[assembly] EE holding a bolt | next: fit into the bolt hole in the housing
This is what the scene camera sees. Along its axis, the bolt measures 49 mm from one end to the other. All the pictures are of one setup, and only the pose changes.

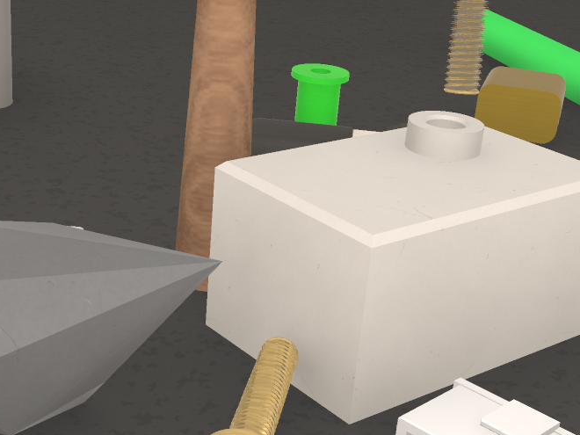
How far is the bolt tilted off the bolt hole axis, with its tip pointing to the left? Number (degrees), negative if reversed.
-2

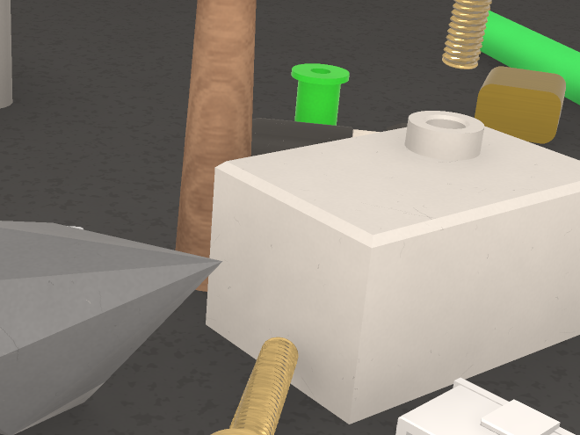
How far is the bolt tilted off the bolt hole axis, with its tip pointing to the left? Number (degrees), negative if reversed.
3

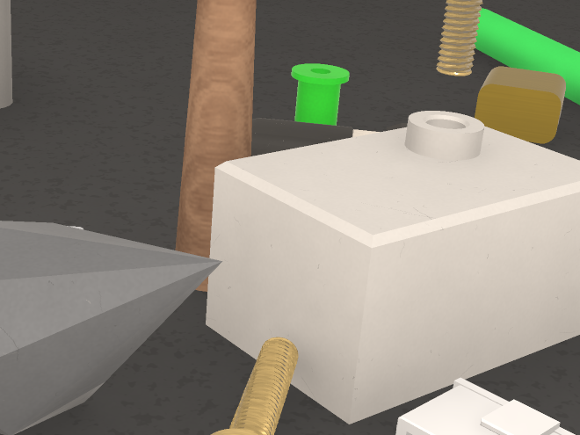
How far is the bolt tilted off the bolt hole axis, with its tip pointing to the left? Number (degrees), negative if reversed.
0

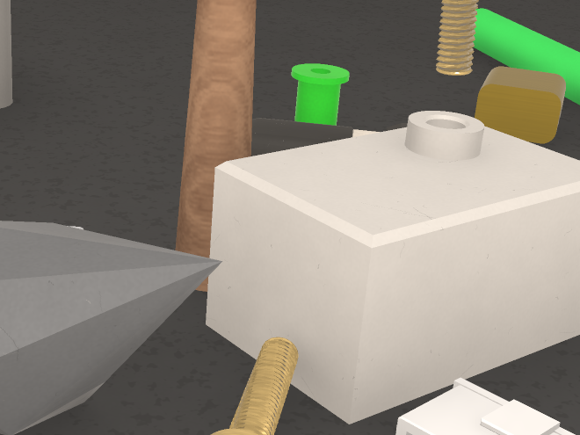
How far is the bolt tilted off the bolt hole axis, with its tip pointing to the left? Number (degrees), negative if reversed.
-3

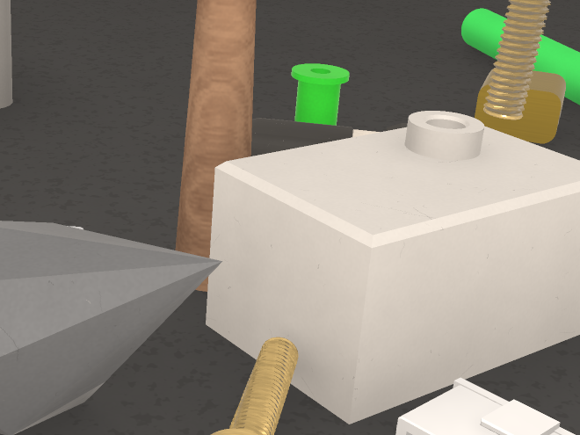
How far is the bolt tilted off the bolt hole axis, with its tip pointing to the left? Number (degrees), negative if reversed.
4

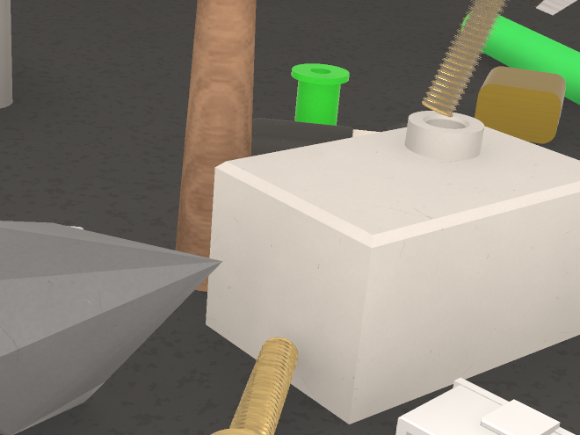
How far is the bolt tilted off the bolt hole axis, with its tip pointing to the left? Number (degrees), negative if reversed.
18

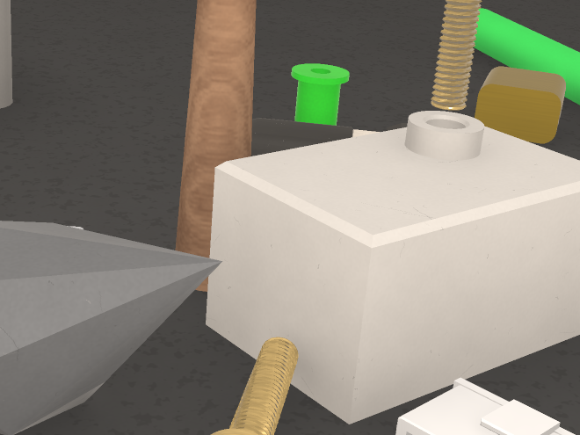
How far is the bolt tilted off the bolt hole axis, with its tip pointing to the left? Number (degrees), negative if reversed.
0

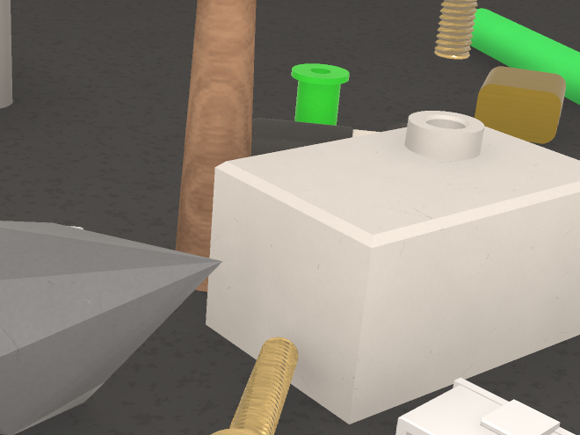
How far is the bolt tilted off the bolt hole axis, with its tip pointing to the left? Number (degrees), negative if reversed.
0
